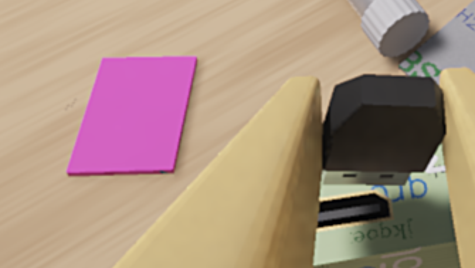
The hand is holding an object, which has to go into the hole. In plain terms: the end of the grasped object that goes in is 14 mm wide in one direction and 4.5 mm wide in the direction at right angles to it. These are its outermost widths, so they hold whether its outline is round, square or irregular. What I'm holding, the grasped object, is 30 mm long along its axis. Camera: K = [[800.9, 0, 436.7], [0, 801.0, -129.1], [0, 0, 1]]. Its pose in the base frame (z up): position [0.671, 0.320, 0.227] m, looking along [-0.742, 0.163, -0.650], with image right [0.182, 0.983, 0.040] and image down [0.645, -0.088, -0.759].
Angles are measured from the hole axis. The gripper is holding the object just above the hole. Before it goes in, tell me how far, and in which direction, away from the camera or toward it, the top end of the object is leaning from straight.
8 degrees, toward the camera

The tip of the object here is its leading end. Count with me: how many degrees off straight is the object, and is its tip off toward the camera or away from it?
8 degrees, away from the camera.

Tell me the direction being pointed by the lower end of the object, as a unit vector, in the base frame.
[-0.14, -0.17, -0.97]

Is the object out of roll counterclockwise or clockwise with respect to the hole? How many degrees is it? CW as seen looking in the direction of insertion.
Clockwise, 5°

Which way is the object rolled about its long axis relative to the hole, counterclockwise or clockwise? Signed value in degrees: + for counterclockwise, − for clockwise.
-5

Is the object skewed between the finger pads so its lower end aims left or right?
Left

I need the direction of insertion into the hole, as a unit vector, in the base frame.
[0.00, 0.00, -1.00]

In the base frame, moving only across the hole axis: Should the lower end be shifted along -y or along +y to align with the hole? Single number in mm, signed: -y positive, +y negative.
3

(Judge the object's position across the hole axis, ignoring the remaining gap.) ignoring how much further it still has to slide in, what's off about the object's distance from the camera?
it's too far

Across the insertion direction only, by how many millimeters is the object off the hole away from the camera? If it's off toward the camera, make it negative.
+2 mm

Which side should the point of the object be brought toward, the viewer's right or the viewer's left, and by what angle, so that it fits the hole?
The viewer's right, 10°

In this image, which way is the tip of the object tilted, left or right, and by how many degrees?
Left, 10 degrees

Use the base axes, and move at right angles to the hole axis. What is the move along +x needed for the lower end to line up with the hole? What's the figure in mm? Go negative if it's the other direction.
2

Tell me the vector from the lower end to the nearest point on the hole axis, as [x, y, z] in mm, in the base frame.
[1.8, -3.1, 0.0]

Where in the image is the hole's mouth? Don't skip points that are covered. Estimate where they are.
(347, 210)

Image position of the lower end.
(363, 172)

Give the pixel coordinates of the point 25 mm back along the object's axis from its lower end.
(392, 105)

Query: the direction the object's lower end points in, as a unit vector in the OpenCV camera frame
[-0.23, 0.67, 0.71]

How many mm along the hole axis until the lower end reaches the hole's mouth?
9 mm

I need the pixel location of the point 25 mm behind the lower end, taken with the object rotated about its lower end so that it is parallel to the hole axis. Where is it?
(360, 86)

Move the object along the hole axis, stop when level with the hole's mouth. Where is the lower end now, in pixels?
(364, 197)
